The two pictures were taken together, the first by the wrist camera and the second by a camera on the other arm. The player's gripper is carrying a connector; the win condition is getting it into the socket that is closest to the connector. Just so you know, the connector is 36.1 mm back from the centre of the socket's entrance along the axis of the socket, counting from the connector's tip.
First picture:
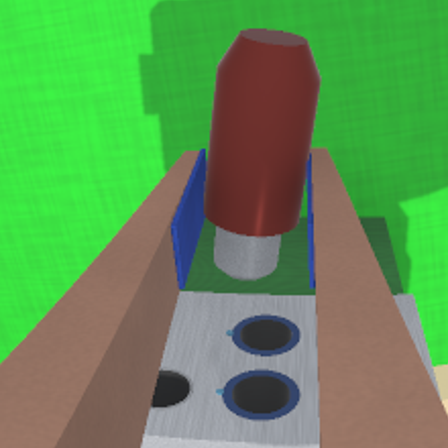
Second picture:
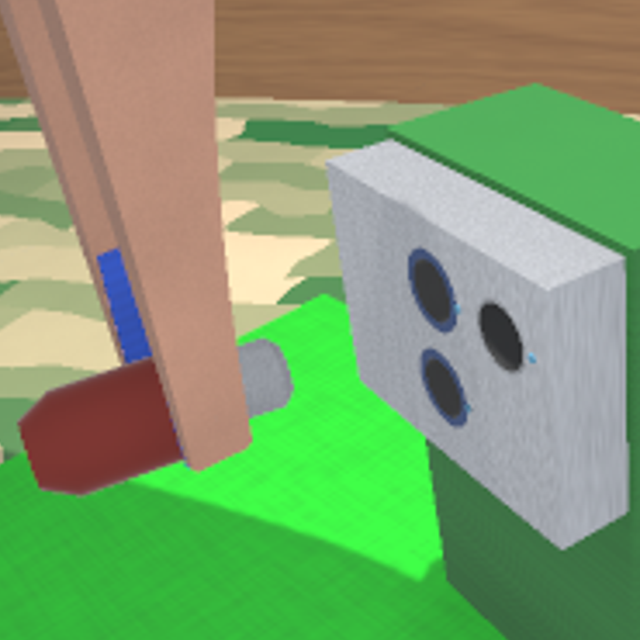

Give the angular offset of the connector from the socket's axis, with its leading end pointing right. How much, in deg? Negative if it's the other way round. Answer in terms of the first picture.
-7
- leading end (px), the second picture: [284, 368]
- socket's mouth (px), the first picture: [261, 394]
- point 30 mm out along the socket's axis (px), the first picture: [259, 295]
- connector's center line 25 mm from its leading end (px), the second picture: [161, 410]
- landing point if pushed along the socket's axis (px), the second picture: [441, 303]
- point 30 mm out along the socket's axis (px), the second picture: [303, 343]
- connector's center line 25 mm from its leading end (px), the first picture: [257, 164]
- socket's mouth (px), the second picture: [431, 290]
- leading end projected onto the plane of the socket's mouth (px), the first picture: [247, 389]

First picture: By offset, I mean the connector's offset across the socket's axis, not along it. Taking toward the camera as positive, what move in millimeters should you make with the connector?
2 mm

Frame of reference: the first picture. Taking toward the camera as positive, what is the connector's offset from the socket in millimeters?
-2 mm
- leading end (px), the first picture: [244, 268]
